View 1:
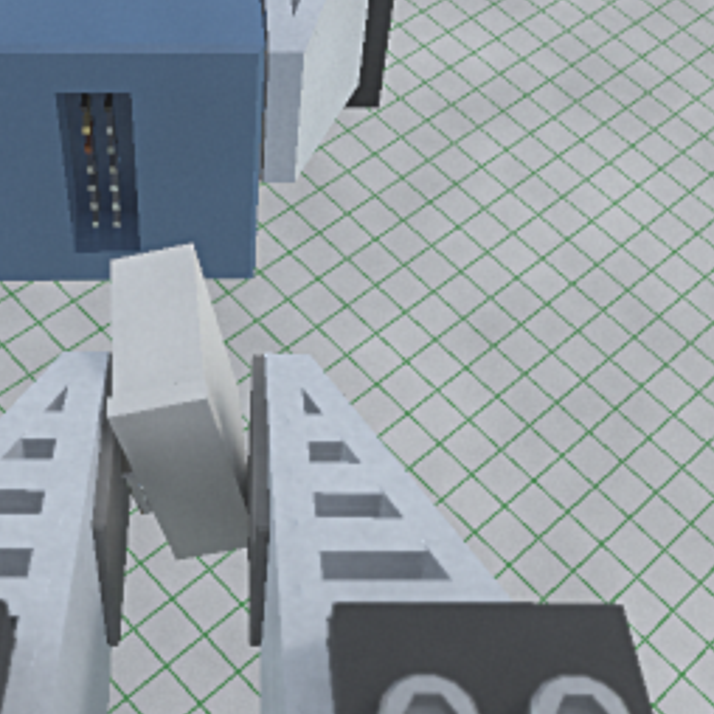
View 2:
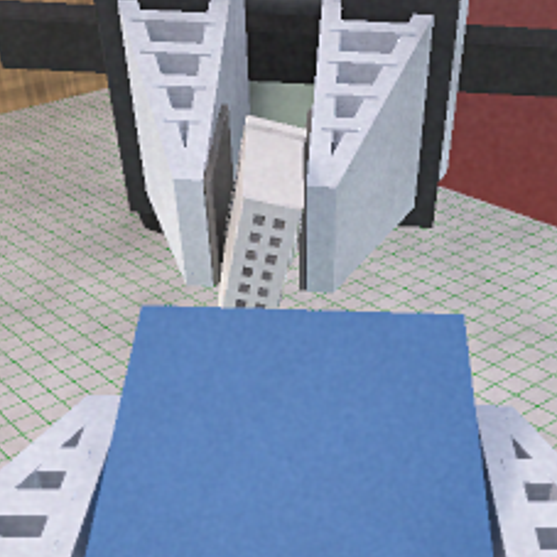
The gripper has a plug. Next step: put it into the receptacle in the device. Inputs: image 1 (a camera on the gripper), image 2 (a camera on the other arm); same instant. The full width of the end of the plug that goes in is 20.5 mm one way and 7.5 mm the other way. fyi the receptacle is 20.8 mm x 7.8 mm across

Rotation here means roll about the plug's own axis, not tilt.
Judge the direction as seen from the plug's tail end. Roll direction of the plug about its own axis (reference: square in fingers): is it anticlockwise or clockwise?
anticlockwise
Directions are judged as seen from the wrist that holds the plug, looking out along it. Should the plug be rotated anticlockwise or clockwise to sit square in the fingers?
clockwise
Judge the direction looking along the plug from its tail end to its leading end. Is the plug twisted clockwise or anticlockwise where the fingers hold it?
anticlockwise
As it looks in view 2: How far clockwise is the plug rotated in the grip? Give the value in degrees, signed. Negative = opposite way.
12.8
